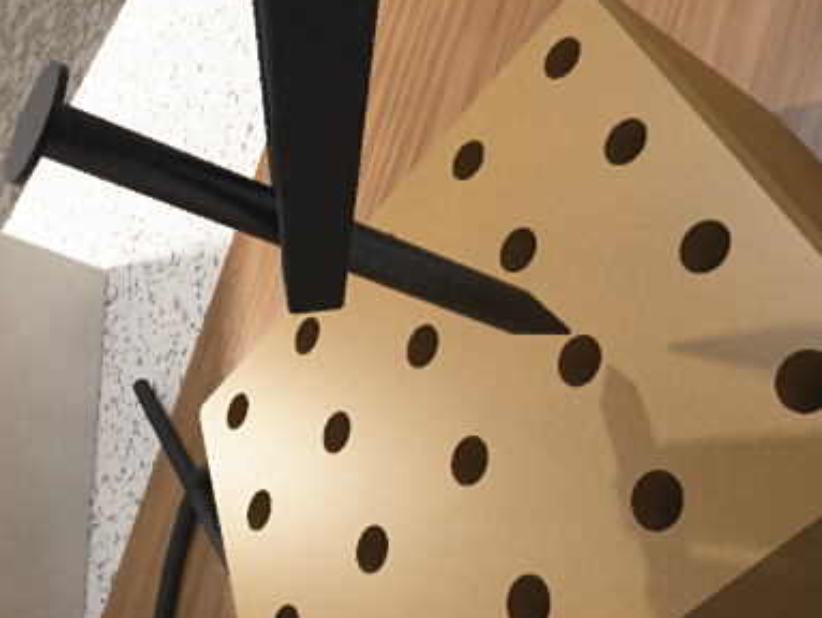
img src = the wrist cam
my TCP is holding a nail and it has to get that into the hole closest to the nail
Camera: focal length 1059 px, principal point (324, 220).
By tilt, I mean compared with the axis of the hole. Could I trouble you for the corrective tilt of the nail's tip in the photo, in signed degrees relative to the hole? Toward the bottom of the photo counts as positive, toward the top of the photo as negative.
+2°
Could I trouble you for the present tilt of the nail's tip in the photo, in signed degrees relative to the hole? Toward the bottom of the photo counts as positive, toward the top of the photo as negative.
-2°
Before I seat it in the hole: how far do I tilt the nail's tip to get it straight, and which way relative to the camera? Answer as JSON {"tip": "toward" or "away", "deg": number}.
{"tip": "away", "deg": 6}
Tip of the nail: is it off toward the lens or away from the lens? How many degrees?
Toward the lens, 6°
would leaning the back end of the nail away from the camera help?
no
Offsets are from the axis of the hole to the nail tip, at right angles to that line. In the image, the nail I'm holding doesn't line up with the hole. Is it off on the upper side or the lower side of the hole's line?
upper
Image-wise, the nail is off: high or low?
High
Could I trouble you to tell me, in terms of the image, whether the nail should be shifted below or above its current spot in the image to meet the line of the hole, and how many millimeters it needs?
Below, 2.9 mm
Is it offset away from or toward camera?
Toward
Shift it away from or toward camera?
Away
